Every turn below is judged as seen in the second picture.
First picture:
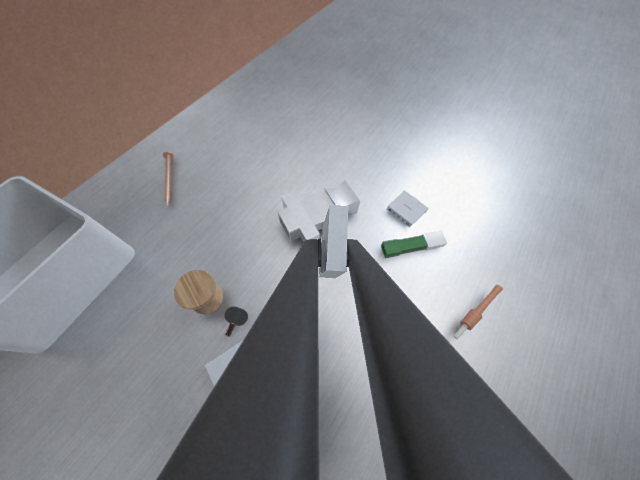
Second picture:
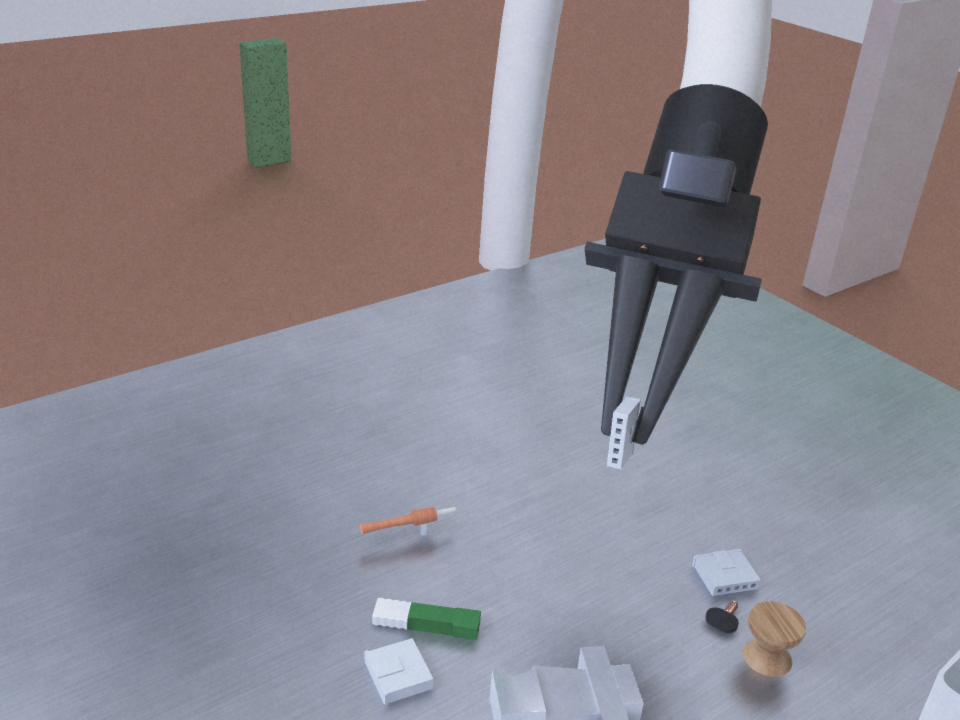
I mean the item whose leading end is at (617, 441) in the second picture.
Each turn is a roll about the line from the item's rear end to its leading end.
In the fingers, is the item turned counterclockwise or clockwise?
Counterclockwise
